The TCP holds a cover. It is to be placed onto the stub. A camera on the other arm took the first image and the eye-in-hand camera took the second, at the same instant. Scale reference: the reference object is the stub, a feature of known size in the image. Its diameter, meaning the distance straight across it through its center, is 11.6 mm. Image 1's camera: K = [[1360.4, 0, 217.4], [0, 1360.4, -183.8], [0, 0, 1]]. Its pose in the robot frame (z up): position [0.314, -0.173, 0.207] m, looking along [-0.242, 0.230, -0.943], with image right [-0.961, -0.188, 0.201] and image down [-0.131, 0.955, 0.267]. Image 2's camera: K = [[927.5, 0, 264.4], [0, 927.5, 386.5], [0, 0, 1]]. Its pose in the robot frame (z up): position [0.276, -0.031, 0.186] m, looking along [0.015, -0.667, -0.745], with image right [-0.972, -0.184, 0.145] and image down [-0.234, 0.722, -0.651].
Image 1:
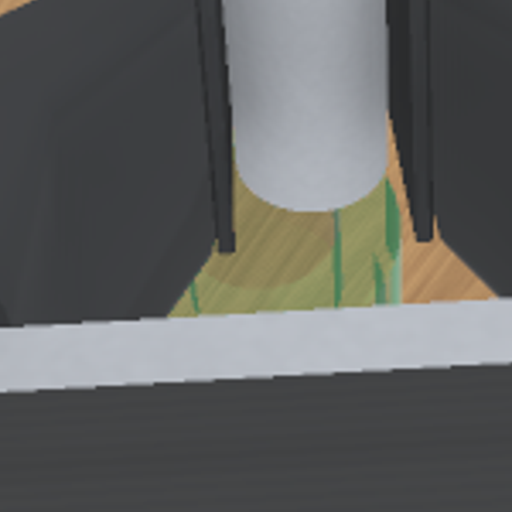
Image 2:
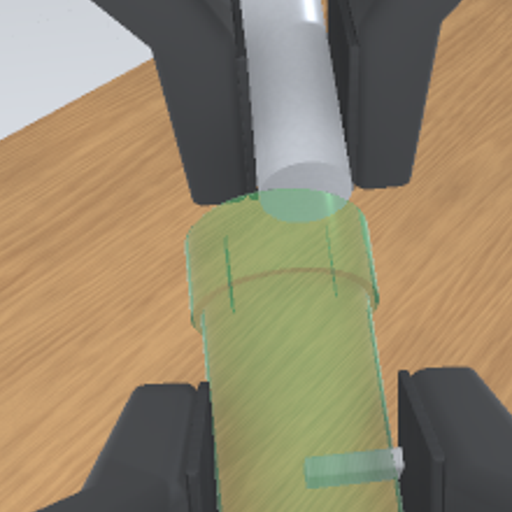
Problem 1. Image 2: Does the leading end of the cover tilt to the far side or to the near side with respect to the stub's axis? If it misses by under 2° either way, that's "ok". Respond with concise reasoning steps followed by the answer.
If it were straight, the cover would be seen about 54° from end-on
It's seen about 61° from end-on
Its rear end leans 61 - 54 = 7° to the far side, so its leading end points to the near side
Final answer: Near side
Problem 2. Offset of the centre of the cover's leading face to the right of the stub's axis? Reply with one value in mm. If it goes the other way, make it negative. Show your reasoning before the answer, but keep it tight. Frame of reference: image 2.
Leading end at [276, 237], stub at [305, 193]
Gap along the axis ≈ 6.3 mm
Pushed straight on, it lands at [271, 196]
Its miss has a component of 34.8 px left
Scale that way ≈ 8.08 px/mm
Offset = 34.8 / 8.08 = 4.3 mm
Final answer: -4.3
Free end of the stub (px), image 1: [311, 155]
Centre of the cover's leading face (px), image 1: [259, 219]
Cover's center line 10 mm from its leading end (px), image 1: [267, 294]
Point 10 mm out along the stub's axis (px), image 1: [316, 247]
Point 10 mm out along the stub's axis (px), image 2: [315, 259]
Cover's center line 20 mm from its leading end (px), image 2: [295, 392]
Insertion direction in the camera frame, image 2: [-0.09, -0.88, 0.46]
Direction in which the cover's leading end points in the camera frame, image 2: [-0.10, -0.93, 0.35]
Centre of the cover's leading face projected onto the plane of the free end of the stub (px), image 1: [255, 159]
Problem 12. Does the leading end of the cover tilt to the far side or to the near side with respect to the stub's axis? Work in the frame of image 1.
Near side
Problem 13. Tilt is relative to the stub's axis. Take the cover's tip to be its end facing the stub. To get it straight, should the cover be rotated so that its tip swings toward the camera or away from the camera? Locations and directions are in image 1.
Away from the camera
